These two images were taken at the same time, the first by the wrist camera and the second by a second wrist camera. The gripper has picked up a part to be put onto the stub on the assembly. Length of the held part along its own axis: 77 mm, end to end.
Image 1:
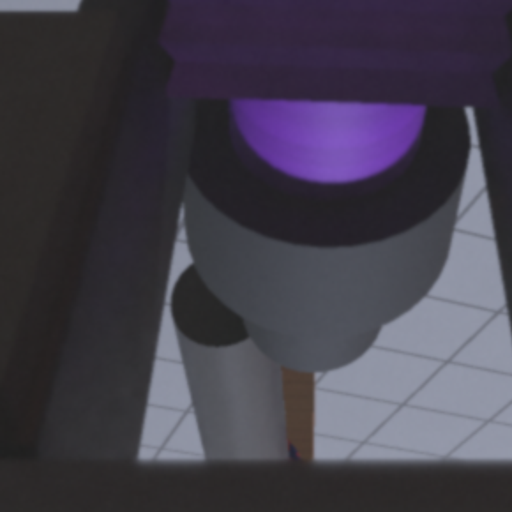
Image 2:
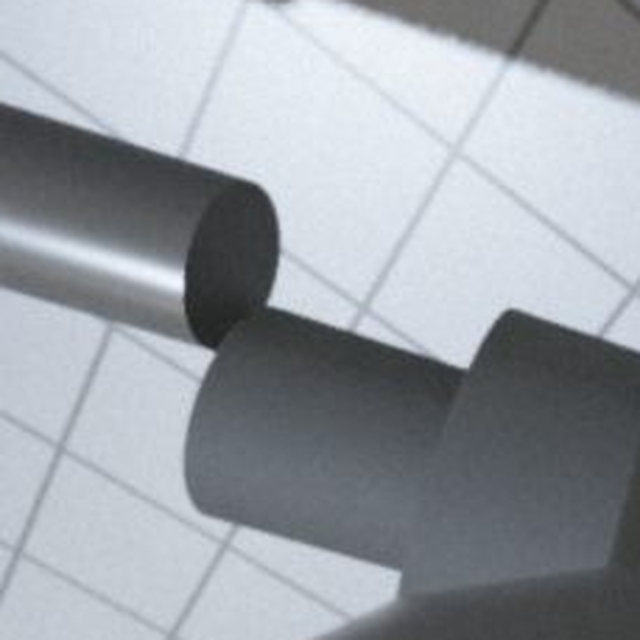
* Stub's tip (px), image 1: (222, 297)
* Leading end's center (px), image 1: (313, 304)
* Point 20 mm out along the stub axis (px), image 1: (207, 204)
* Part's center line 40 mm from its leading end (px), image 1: (328, 76)
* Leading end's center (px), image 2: (241, 411)
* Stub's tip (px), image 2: (235, 267)
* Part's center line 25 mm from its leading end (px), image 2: (540, 502)
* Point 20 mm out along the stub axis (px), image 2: (492, 346)
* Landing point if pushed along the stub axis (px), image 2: (229, 407)
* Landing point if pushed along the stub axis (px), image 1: (313, 308)
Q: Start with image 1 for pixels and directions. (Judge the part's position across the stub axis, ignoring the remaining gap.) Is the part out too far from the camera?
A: No
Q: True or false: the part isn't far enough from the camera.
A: True
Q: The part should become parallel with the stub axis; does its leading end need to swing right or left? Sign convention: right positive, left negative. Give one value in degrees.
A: 3.5
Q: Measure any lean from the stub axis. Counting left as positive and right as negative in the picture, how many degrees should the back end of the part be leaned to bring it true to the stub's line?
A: 3.5°
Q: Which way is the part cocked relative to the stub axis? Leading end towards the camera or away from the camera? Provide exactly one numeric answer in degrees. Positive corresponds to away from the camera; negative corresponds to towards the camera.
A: -2.3
